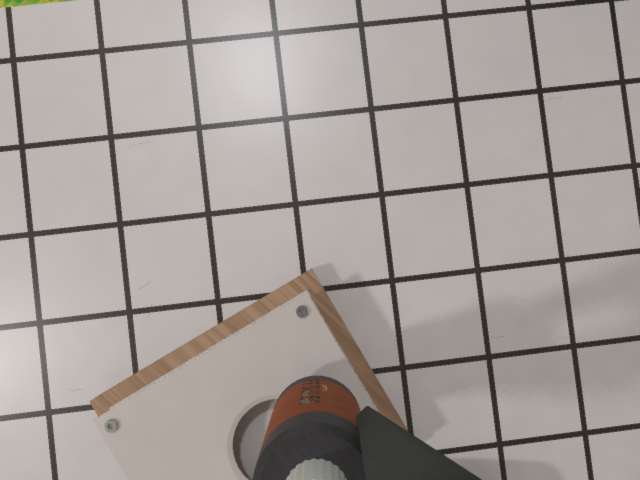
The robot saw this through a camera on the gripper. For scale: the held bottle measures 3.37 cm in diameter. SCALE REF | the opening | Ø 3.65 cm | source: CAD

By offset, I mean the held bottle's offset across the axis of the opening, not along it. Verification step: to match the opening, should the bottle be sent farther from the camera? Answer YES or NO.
YES
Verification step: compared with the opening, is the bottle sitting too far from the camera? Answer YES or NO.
NO
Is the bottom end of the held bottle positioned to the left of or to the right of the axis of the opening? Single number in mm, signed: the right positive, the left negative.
+14.6
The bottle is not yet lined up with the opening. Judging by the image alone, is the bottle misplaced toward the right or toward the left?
Toward the right
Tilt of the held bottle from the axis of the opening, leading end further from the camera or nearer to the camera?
Further
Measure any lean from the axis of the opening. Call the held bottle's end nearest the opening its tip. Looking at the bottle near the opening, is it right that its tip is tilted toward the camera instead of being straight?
No
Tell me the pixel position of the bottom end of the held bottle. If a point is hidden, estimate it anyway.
[316, 419]
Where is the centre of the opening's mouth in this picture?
[277, 445]
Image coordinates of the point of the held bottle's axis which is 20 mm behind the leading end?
[316, 438]
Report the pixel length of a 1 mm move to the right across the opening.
2.5
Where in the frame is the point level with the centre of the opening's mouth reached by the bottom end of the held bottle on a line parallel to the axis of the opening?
[316, 410]
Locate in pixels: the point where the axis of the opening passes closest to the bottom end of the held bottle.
[276, 456]
